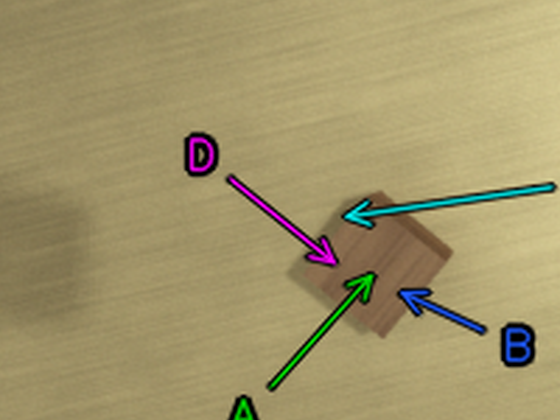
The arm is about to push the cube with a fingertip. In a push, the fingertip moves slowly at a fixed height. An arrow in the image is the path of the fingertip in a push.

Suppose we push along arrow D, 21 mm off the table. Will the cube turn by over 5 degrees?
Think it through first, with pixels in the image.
The push goes from (230, 179) to (333, 262).
In the image, it goes mostly right.
The center of mass is at (381, 262). Projected to the push's height, it's at (378, 265).
The push's line passes below the center of mass.
Pushing right, below the center of mass, turns it counterclockwise.
Answer: Yes
